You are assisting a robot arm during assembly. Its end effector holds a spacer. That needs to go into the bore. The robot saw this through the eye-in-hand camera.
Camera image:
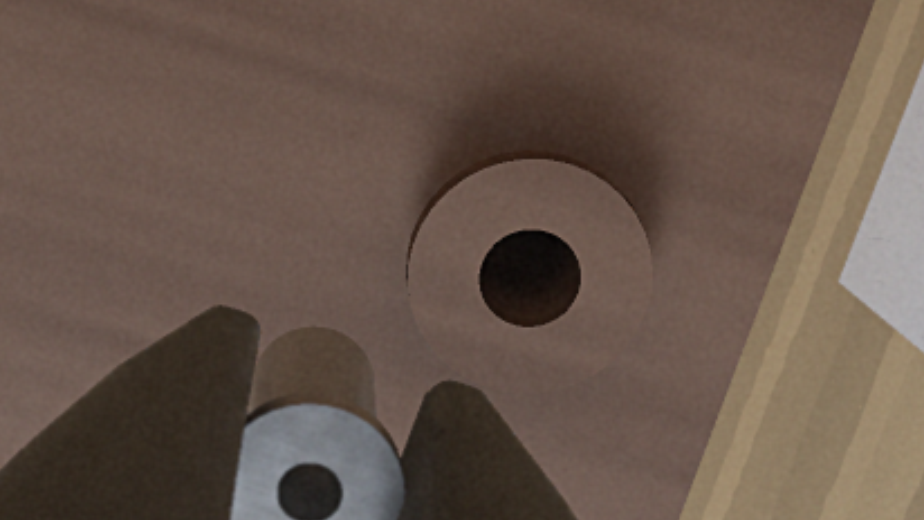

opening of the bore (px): x=530, y=278
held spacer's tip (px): x=314, y=384
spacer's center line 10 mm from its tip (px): x=311, y=439
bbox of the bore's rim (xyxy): [479, 229, 580, 326]
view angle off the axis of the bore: 17.4°
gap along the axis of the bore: 5.11 cm
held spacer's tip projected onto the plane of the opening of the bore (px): x=321, y=191
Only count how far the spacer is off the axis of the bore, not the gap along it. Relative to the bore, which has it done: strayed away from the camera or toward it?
toward
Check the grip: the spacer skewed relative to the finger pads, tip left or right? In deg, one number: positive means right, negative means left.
0.0
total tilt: 0.0°
